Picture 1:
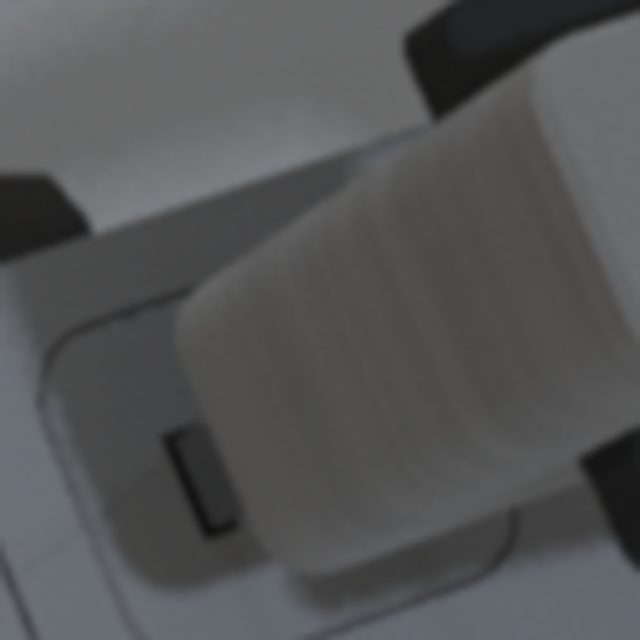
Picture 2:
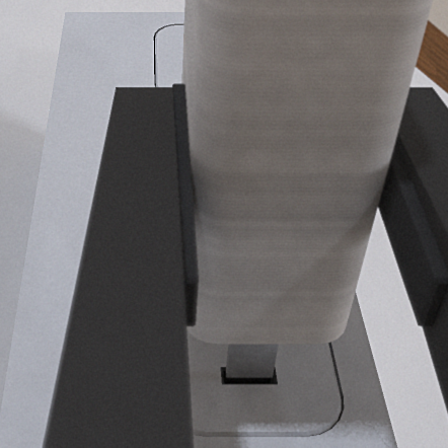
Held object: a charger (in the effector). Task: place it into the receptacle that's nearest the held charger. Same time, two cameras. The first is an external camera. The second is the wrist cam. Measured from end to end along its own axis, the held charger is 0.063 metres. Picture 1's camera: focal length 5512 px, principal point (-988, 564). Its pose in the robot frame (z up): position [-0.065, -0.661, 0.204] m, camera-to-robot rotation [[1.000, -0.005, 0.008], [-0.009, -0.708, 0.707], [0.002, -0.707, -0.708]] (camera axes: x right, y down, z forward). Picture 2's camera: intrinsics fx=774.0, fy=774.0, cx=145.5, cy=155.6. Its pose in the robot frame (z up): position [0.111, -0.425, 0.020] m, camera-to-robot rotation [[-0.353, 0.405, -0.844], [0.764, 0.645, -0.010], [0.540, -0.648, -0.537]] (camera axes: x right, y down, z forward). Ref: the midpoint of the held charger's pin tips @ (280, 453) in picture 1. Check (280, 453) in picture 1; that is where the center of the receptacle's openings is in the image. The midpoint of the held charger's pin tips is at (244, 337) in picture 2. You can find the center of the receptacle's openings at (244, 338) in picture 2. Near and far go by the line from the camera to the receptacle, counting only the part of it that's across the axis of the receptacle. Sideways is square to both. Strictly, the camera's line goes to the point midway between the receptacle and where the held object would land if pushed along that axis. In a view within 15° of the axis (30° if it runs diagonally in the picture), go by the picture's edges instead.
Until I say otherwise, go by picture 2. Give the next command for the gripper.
It's lined up and straight, so guide it straight in.
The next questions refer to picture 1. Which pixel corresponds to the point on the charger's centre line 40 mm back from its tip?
(581, 272)
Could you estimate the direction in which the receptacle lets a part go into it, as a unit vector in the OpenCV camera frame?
[-0.23, 0.25, 0.94]
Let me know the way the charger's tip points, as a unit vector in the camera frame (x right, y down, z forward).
[-0.23, 0.25, 0.94]
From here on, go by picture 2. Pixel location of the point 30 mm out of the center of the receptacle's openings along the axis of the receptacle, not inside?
(264, 183)
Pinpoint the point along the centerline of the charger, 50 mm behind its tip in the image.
(284, 37)
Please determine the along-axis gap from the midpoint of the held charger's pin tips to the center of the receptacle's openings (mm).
0.2 mm
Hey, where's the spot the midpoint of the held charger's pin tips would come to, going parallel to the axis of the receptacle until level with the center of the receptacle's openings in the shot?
(244, 337)
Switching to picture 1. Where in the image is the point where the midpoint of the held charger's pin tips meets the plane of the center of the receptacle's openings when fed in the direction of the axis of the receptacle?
(279, 454)
